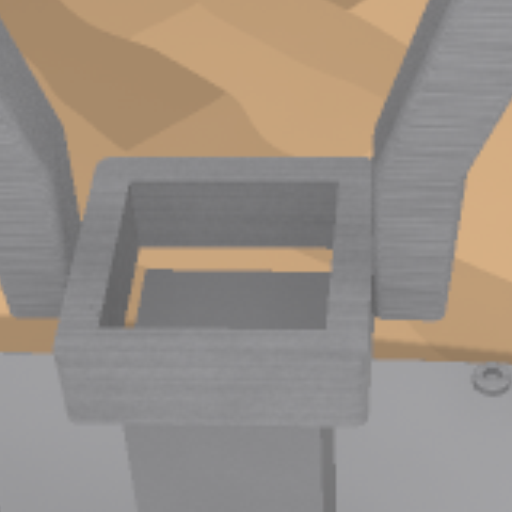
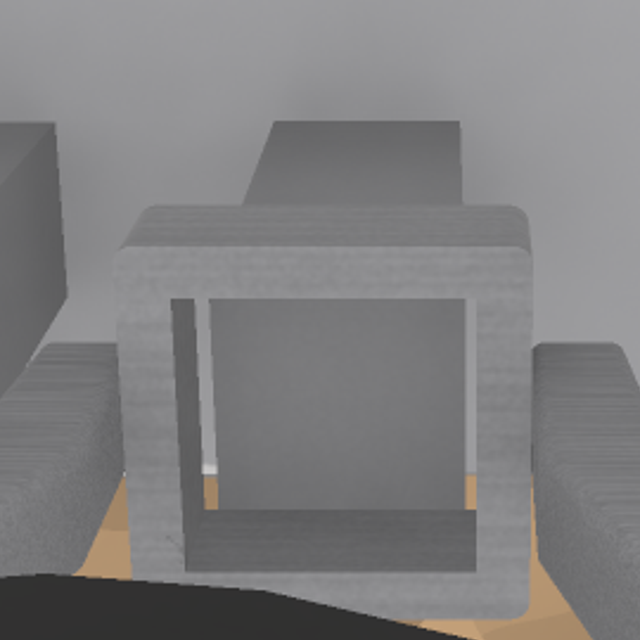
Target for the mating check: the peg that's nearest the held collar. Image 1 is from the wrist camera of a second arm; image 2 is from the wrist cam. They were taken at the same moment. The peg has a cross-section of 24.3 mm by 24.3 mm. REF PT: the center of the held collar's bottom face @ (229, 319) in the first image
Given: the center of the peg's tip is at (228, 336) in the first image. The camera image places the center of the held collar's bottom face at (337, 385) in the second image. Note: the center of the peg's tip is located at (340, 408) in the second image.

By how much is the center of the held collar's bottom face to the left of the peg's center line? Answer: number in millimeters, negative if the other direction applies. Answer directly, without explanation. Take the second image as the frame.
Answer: 0.6
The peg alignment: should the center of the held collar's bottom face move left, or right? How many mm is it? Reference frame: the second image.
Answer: Right, 0.6 mm
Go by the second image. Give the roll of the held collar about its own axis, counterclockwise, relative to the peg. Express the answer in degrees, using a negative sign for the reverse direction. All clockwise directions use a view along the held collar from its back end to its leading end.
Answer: 0
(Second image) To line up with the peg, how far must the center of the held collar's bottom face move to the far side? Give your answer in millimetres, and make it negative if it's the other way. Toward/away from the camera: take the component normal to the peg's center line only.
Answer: 2.6
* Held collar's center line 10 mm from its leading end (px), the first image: (223, 260)
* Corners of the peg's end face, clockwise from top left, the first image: (145, 269), (331, 272), (319, 410), (119, 406)
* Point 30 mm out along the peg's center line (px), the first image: (214, 150)
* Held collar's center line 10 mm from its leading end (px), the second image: (328, 430)
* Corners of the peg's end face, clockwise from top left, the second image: (208, 291), (465, 289), (466, 520), (219, 522)
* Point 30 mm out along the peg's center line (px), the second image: (316, 569)
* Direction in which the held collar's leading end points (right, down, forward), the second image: [0.00, -0.27, 0.96]
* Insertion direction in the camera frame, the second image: [-0.02, -0.27, 0.96]
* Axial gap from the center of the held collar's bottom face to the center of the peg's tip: 0.5 mm
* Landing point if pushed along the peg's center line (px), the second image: (337, 383)
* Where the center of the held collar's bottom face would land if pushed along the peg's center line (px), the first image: (229, 321)
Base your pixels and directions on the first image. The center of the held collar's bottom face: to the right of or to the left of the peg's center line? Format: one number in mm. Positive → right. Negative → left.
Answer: 0.3
